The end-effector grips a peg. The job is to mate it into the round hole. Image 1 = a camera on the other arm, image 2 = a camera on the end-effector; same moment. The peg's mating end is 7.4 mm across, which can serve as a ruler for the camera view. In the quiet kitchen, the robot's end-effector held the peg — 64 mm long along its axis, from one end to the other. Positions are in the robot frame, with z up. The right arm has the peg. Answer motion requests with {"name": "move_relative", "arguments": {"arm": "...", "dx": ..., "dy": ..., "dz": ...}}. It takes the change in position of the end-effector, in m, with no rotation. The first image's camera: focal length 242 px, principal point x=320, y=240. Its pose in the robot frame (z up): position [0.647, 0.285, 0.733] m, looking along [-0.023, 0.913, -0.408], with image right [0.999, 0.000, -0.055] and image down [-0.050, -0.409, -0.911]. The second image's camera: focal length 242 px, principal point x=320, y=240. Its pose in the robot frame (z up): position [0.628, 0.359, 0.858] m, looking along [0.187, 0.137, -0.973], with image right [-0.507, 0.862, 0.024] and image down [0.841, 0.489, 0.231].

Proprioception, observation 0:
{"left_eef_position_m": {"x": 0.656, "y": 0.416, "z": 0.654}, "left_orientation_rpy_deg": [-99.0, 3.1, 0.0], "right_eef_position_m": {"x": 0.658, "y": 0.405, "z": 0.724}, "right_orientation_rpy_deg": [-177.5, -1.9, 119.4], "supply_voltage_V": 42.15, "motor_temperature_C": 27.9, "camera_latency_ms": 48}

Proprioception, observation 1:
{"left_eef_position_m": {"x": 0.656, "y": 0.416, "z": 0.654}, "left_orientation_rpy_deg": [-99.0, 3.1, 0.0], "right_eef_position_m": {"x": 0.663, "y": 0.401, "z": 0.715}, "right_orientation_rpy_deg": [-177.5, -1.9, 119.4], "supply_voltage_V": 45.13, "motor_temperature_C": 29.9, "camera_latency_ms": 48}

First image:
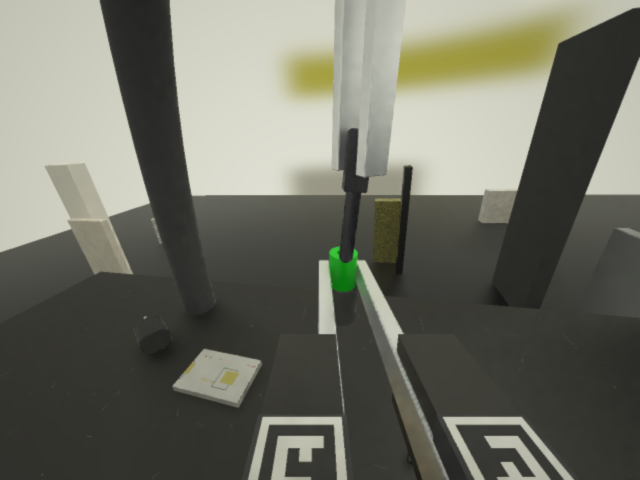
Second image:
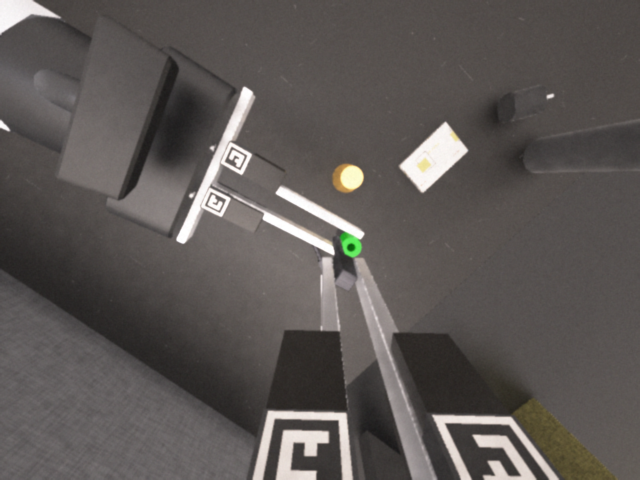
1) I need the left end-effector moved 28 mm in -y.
{"name": "move_relative", "arguments": {"arm": "left", "dx": 0.000, "dy": -0.028, "dz": 0.000}}
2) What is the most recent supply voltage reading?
45.13 V
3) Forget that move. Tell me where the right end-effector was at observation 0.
{"x": 0.658, "y": 0.405, "z": 0.724}
